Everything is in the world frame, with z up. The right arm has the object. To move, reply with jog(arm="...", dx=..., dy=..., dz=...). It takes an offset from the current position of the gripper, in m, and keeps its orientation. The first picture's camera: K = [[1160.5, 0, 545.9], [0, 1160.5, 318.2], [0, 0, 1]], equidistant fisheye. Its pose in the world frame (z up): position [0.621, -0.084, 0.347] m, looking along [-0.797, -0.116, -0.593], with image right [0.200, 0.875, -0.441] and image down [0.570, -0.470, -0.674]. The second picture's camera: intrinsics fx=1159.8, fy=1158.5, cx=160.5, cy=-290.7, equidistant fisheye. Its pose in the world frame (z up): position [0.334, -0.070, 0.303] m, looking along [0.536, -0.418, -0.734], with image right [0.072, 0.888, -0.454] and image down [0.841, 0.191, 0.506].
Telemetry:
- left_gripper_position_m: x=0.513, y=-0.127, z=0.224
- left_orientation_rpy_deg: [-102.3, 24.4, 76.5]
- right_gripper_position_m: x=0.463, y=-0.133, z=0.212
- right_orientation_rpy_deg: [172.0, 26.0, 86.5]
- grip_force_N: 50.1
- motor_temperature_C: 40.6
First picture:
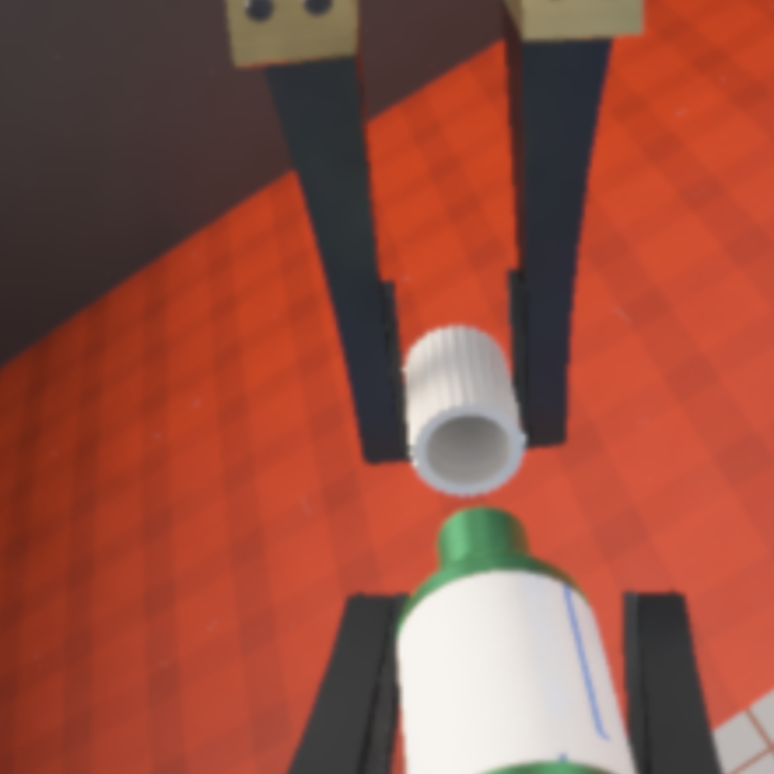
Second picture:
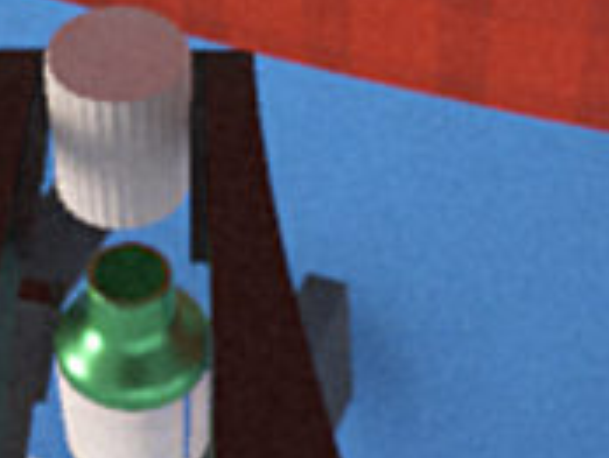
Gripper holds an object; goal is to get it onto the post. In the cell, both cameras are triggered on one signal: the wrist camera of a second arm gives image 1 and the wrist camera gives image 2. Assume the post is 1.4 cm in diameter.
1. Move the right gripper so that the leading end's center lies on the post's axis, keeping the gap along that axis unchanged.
jog(arm="right", dx=0.000, dy=0.000, dz=0.000)
